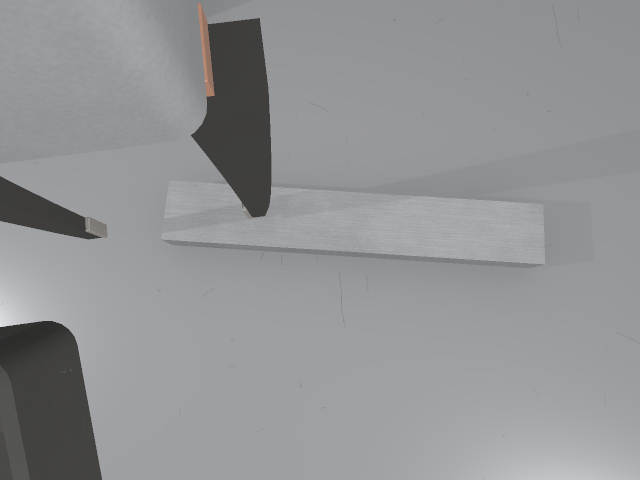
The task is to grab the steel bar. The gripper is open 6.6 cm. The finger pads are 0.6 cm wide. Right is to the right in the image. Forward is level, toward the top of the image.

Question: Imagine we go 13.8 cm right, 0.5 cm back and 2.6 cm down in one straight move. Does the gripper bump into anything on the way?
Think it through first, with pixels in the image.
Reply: Path of the gripper's tip: (178, 222) to (455, 241)
Height above the table: 2.4 cm to -0.1 cm
After 4.8 cm, a finger hits the steel bar at (209, 242).
Answer: Yes
